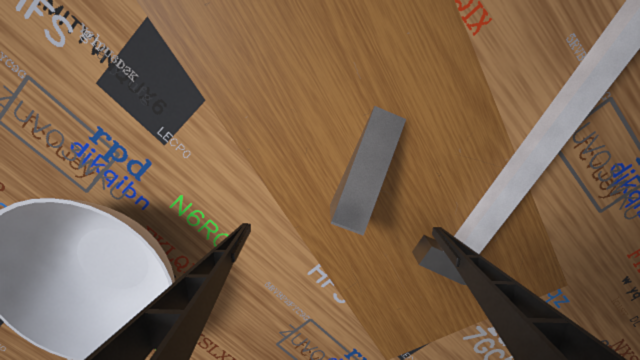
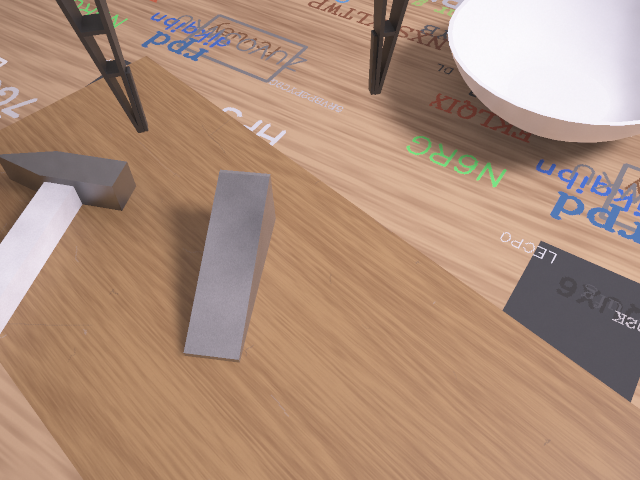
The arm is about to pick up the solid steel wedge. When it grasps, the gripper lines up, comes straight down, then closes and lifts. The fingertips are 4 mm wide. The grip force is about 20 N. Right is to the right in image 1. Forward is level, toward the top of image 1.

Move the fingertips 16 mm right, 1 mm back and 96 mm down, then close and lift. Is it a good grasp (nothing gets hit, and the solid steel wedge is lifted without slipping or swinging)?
Yes.

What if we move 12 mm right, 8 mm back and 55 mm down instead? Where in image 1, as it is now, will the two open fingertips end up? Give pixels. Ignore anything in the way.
(287, 201) and (420, 203)

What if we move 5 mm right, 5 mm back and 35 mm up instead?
(242, 276) and (472, 281)
